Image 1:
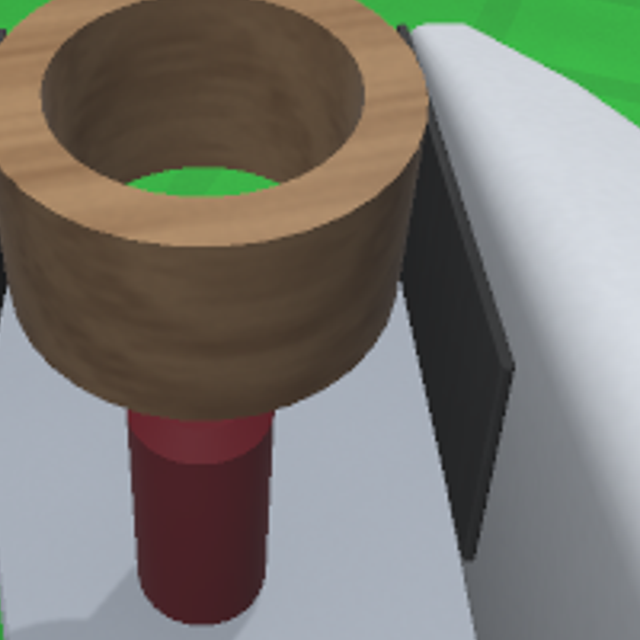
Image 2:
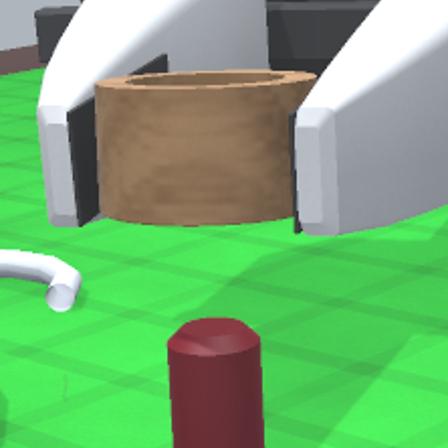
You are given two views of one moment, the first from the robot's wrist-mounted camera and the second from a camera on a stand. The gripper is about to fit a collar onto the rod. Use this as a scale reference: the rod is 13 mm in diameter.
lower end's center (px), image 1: (203, 261)
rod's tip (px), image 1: (200, 388)
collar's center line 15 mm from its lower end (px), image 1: (202, 110)
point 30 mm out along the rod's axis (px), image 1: (197, 103)
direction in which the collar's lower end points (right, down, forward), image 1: [0.01, 0.72, 0.69]
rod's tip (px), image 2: (213, 326)
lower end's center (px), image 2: (208, 208)
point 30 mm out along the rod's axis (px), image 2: (202, 107)
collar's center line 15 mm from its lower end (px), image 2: (205, 95)
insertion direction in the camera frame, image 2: [0.06, 0.95, 0.32]
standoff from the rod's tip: 16.2 mm
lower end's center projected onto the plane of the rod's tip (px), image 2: (214, 323)
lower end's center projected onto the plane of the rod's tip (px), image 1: (203, 401)
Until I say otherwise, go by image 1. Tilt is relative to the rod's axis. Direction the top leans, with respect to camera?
Toward the camera.
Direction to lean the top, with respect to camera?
Away from the camera.
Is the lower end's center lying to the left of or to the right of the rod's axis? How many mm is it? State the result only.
right, 0.3 mm
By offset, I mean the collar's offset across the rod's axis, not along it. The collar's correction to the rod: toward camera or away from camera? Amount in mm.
Away from camera, 1.4 mm.
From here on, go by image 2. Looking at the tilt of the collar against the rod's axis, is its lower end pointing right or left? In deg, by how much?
left, 1 degree
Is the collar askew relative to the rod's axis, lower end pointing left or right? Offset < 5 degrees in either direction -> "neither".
neither
